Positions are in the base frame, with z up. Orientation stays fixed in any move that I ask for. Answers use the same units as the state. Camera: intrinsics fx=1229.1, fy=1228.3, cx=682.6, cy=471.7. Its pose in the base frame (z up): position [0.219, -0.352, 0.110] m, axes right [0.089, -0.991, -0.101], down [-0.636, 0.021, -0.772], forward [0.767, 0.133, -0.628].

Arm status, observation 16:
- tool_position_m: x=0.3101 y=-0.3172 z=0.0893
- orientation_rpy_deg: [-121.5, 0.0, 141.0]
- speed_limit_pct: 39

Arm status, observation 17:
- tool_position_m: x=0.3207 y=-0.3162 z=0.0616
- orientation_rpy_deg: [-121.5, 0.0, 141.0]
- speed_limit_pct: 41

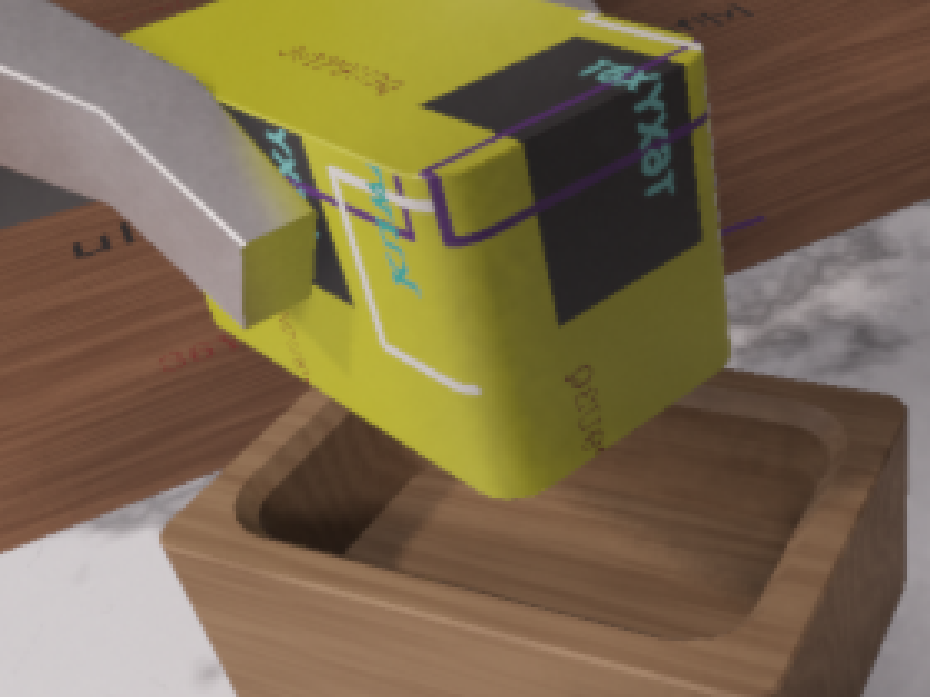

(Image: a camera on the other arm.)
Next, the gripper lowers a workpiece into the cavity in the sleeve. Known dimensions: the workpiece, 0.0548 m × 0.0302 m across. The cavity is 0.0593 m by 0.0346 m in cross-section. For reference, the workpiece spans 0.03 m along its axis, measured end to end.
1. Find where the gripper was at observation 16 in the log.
x=0.3101 y=-0.3172 z=0.0893

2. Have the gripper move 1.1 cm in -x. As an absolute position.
x=0.3097 y=-0.3162 z=0.0616

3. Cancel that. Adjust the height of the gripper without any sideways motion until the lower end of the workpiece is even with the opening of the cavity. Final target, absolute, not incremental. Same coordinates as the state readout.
x=0.3207 y=-0.3162 z=0.0452
